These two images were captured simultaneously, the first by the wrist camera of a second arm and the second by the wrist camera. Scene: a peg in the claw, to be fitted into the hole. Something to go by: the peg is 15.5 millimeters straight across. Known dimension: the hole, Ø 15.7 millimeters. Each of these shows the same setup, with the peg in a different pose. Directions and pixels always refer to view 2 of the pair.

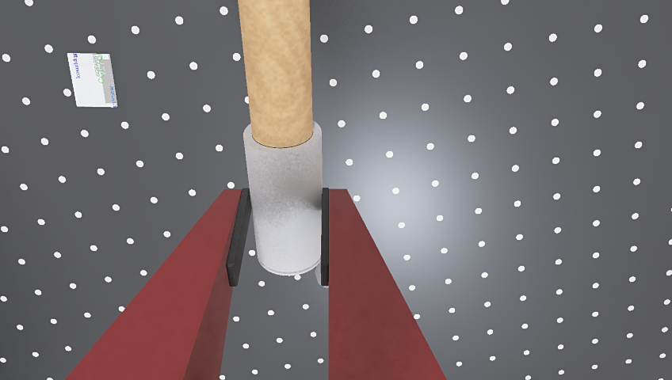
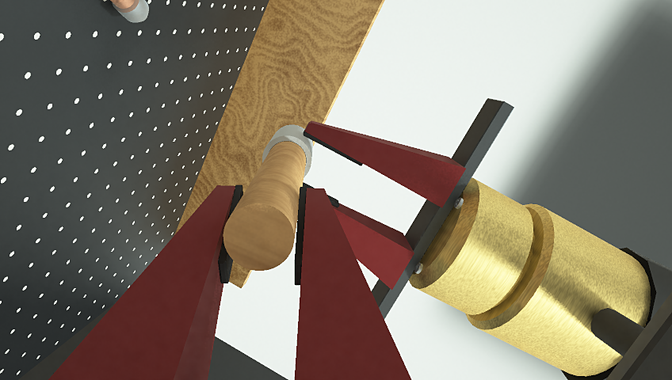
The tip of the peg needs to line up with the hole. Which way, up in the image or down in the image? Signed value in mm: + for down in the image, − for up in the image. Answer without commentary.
0.0
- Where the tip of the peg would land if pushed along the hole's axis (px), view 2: [286, 160]
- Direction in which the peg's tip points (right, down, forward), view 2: [-0.03, -0.23, 0.97]
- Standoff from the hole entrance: 0.2 mm

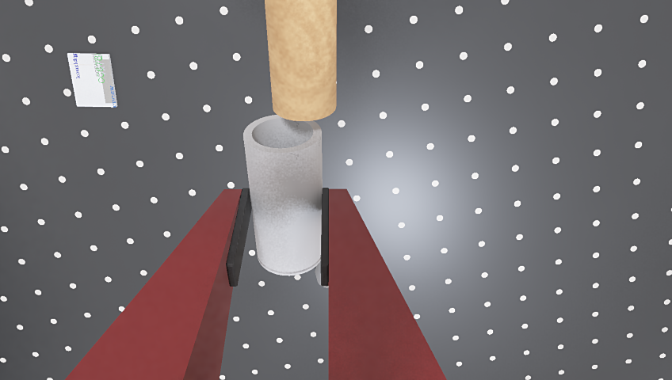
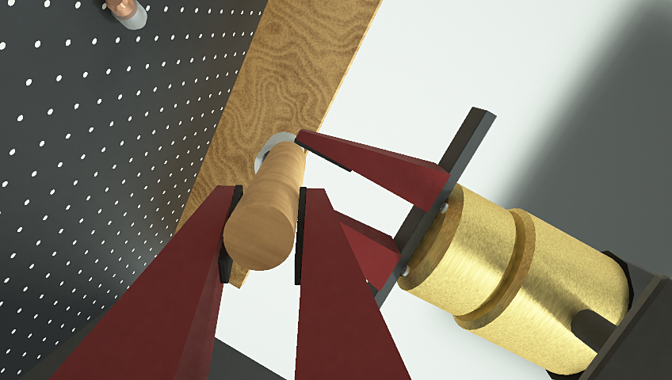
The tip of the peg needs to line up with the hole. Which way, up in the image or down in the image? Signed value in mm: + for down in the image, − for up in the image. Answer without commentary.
+4.4
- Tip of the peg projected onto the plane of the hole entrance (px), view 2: [288, 156]
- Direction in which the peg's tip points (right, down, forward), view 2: [-0.03, -0.23, 0.97]
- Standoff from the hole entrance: 8.3 mm

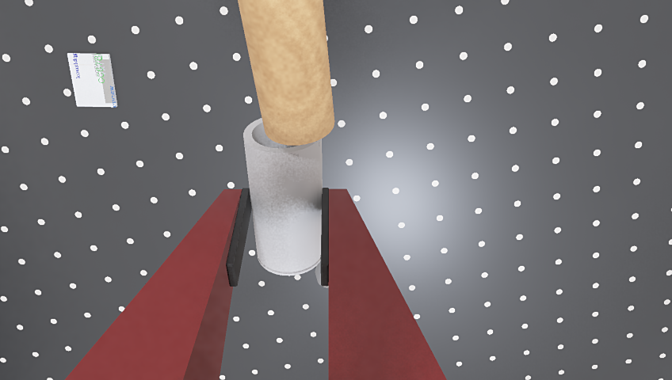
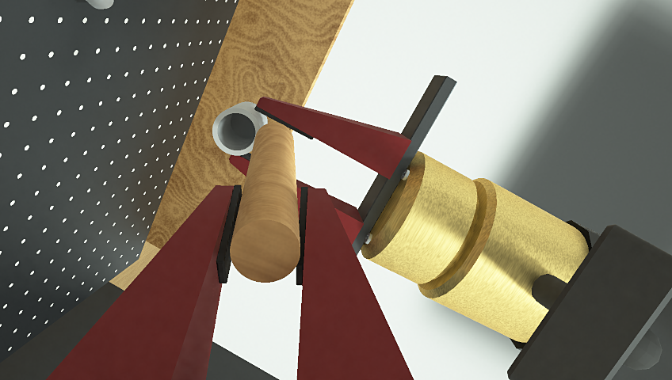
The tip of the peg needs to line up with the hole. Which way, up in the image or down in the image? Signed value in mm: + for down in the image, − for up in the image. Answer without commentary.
-2.7
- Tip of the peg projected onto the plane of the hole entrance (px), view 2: [275, 138]
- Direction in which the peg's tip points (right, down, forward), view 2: [-0.09, -0.34, 0.94]
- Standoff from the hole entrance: 10.8 mm

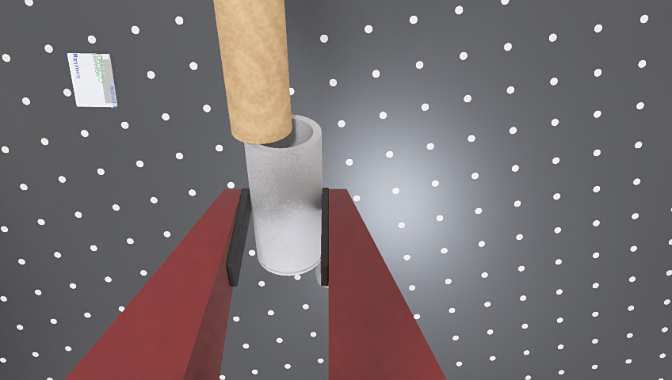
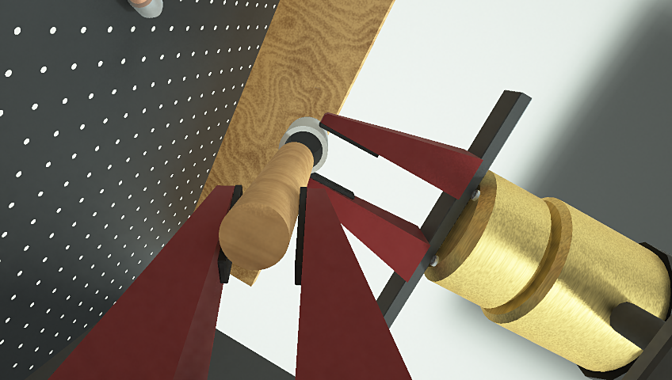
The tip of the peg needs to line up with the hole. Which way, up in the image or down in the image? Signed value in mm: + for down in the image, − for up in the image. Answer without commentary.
-4.2
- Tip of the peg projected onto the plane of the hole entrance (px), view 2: [294, 160]
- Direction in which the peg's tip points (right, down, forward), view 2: [0.01, -0.22, 0.97]
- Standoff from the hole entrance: 0.3 mm

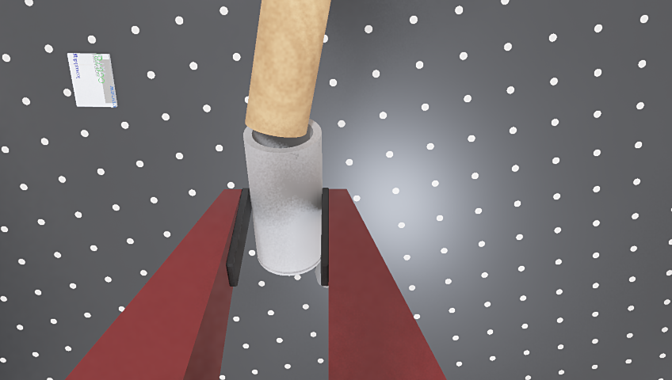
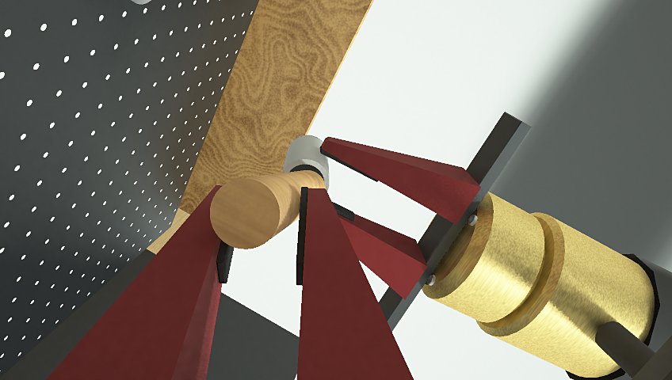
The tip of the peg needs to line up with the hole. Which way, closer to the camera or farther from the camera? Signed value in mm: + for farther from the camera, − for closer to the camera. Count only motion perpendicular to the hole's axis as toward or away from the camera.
-1.9
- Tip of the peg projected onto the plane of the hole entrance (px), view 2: [307, 187]
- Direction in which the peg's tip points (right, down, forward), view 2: [0.08, -0.06, 1.00]
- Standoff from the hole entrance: 2.5 mm
